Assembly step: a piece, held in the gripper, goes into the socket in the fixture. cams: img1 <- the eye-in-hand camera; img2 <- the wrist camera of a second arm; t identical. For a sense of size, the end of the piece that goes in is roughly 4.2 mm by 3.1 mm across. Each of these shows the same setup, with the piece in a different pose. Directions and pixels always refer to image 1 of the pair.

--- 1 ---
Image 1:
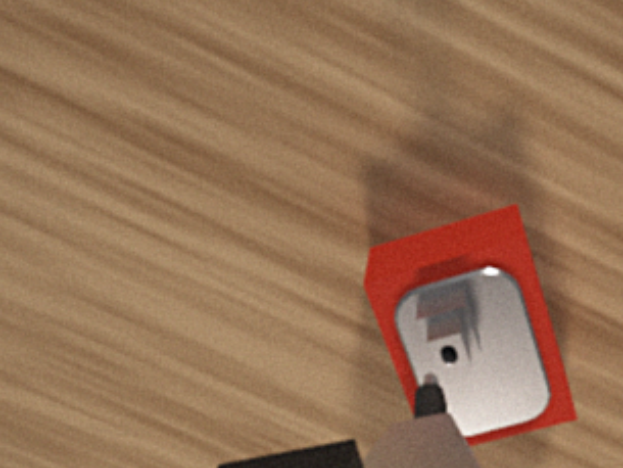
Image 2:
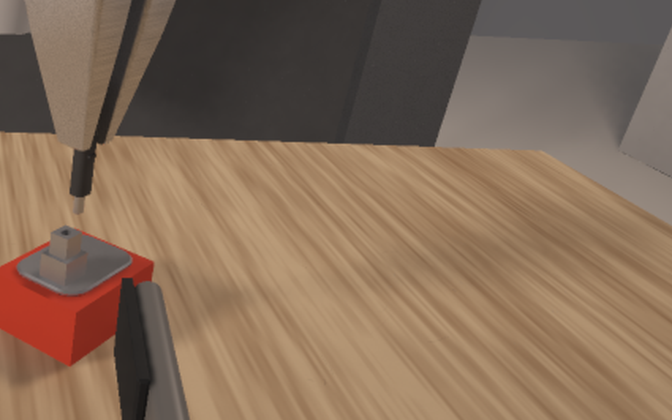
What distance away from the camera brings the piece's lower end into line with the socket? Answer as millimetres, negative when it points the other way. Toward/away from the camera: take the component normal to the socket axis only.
-1.2
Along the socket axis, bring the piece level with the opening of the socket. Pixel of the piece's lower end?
(431, 359)
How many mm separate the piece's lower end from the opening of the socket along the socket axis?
9.6 mm

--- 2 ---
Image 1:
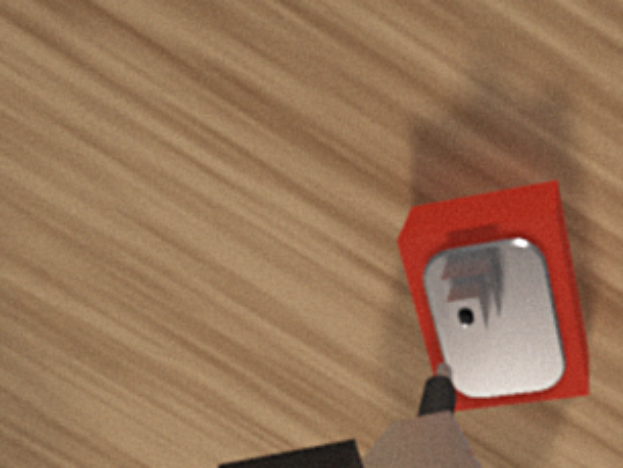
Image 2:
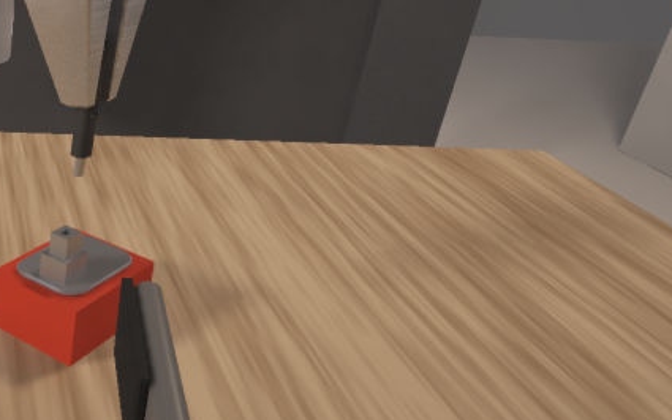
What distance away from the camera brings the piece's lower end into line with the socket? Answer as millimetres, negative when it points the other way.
-1.3
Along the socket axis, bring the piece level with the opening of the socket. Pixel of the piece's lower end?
(457, 319)
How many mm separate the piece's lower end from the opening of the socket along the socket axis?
22.9 mm

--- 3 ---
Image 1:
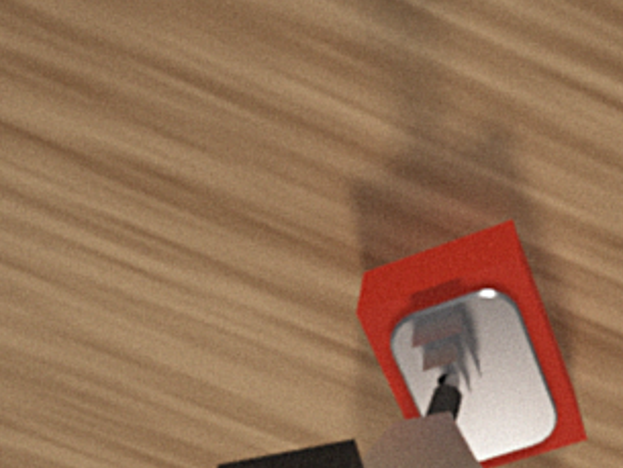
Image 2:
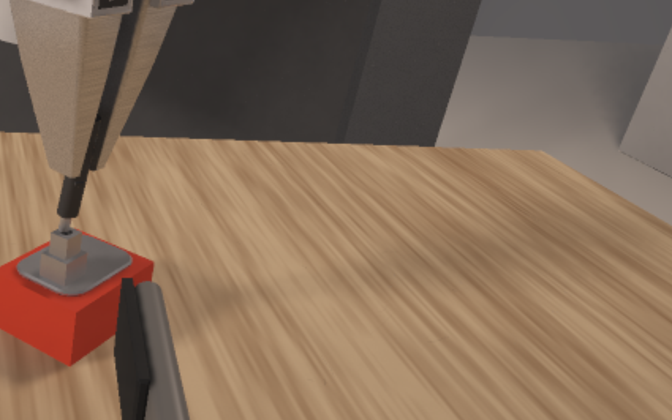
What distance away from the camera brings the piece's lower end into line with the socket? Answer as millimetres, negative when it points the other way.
0.5
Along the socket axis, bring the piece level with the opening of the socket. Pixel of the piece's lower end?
(452, 381)
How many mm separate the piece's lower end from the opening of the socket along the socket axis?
0.4 mm
